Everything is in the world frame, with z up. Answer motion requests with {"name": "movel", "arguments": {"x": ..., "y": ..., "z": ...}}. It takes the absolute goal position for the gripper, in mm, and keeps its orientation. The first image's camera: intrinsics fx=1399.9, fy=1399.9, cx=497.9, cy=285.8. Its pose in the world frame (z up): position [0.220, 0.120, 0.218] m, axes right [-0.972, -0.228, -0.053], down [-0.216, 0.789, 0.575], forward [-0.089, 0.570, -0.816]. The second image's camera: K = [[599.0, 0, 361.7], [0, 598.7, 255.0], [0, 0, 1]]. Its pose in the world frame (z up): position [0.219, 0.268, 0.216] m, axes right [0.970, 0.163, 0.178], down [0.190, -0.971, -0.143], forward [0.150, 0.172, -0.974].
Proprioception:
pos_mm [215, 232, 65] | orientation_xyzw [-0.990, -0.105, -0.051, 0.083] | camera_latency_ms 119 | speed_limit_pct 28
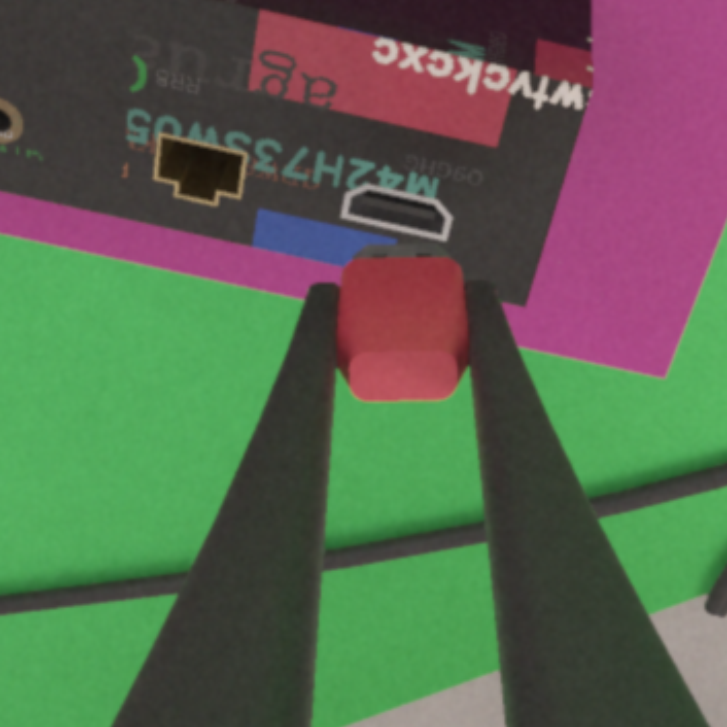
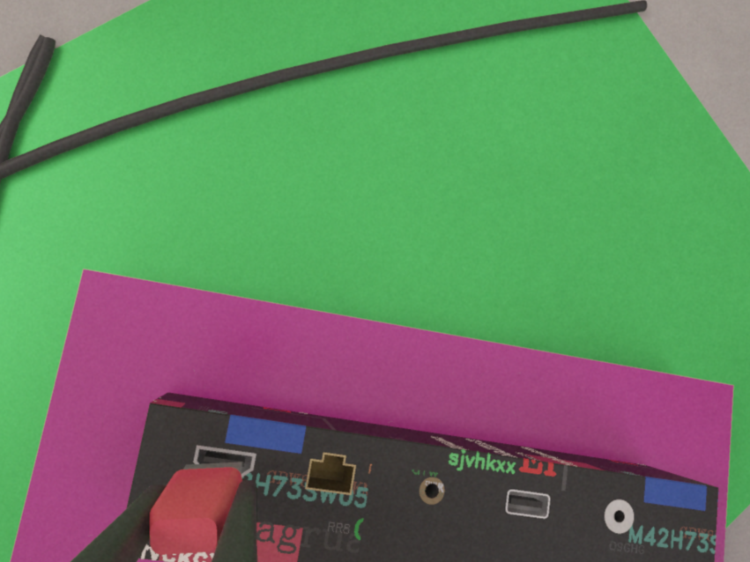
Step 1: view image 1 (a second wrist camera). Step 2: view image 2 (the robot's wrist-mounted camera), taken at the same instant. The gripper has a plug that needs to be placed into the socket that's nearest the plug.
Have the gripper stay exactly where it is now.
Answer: {"name": "movel", "arguments": {"x": 215, "y": 232, "z": 65}}
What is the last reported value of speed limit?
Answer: 28%
